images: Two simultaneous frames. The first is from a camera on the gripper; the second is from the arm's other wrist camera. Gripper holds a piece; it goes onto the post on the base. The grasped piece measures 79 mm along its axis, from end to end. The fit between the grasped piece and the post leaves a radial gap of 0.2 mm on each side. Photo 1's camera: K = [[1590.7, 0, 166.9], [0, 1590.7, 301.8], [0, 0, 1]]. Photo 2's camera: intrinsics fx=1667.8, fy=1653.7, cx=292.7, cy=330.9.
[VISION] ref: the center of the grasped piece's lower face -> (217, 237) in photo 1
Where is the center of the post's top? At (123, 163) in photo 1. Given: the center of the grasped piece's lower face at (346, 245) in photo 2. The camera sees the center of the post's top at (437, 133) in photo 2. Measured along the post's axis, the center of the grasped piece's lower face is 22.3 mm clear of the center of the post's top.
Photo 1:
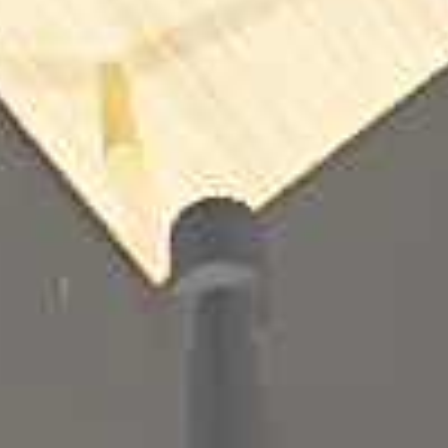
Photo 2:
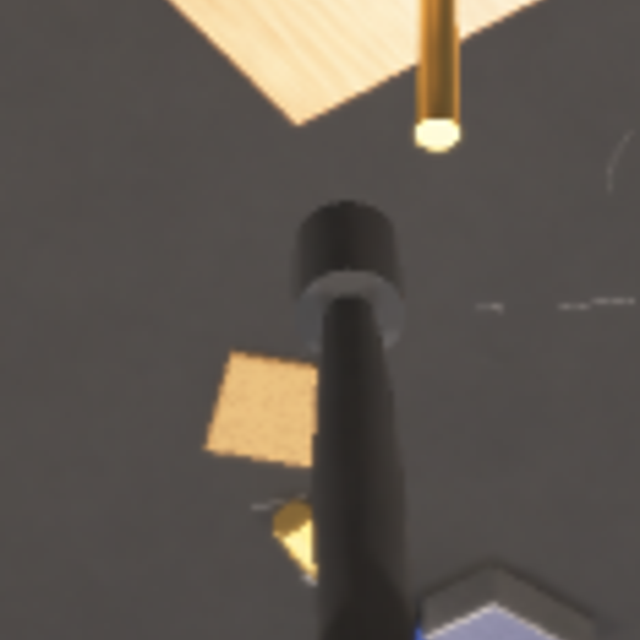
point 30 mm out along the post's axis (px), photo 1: (132, 226)
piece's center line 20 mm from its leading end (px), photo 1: (222, 337)
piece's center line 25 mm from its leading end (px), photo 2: (352, 377)
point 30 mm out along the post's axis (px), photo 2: (436, 323)
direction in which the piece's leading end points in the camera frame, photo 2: [0.00, -0.56, 0.83]
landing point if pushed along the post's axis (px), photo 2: (353, 107)
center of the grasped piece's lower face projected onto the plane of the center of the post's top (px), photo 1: (202, 190)
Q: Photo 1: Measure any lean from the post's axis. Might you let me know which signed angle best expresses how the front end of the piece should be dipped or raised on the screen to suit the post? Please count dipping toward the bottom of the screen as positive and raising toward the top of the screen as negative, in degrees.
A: +16°
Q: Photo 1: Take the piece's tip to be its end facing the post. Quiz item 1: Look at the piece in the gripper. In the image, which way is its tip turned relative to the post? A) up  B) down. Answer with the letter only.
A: A
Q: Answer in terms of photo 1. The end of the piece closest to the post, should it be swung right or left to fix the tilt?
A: It should be swung left.
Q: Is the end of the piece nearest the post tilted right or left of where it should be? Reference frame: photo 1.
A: right
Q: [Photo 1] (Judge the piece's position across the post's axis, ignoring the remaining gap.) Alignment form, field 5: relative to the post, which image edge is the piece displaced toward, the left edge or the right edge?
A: Right edge
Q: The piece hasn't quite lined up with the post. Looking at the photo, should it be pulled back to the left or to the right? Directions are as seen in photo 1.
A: It should be pulled back to the left.
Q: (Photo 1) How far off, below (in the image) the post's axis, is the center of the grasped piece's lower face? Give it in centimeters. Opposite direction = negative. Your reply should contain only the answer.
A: +0.36
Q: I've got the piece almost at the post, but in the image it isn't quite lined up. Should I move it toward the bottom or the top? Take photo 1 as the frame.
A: top
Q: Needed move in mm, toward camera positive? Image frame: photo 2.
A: -3.9 mm
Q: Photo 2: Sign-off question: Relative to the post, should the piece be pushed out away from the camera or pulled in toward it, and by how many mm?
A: Out away from the camera, 3.9 mm
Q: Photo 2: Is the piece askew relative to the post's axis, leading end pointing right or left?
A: left
